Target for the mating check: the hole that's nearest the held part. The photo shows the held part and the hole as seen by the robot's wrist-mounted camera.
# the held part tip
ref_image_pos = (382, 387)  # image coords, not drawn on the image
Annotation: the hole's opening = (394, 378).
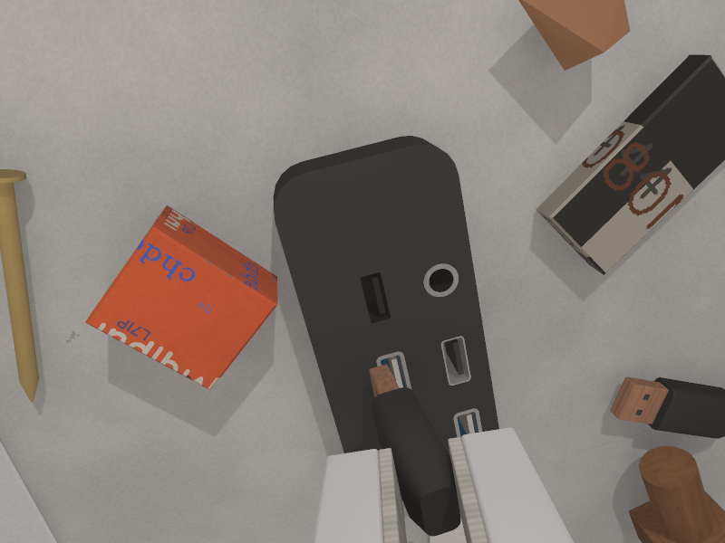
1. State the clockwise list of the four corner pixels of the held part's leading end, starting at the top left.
(368, 368), (386, 363), (395, 404), (377, 410)

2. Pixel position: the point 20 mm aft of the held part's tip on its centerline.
(406, 438)

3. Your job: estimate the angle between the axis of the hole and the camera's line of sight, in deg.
34

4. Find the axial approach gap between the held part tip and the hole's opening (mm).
5.1

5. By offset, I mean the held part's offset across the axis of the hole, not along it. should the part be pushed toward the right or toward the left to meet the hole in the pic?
toward the right

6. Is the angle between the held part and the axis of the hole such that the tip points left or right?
Left

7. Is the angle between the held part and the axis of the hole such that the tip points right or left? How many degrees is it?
4 degrees left

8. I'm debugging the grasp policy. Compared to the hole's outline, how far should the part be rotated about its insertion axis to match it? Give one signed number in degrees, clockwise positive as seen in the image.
-2°

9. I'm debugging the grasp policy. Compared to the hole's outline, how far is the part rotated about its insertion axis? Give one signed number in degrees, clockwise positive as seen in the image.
2°

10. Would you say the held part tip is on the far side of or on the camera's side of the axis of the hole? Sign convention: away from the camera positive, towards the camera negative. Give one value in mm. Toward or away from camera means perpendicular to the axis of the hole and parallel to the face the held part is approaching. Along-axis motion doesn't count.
-2.4
